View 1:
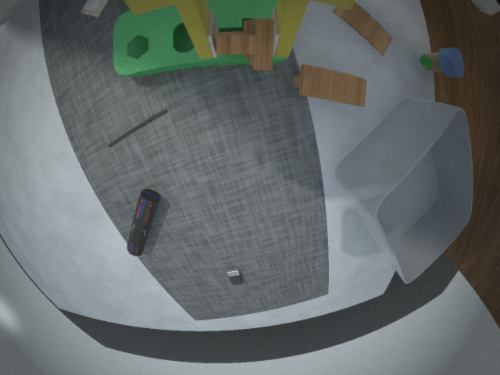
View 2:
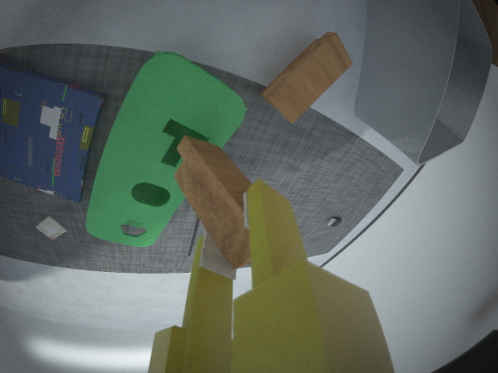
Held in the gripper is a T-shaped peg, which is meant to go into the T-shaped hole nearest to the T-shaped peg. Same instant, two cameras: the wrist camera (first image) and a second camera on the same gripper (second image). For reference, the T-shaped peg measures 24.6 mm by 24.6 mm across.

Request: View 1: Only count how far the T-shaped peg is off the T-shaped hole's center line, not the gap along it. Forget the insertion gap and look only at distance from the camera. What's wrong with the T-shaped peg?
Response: Too close to the camera.
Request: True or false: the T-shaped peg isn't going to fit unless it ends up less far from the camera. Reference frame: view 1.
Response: False
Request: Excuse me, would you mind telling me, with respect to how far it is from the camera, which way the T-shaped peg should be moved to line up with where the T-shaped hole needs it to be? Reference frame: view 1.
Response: Farther from the camera
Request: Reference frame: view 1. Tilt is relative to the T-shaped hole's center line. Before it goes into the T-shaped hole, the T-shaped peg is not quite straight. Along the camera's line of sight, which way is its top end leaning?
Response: Toward the camera
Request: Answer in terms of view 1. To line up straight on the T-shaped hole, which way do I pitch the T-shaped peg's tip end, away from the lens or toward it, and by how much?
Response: Toward the lens, 21°
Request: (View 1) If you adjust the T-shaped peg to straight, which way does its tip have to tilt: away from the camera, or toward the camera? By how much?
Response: Toward the camera, 21 degrees
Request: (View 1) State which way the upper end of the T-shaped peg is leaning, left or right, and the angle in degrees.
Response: Right, 3 degrees
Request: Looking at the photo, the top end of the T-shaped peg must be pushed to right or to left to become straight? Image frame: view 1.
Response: left
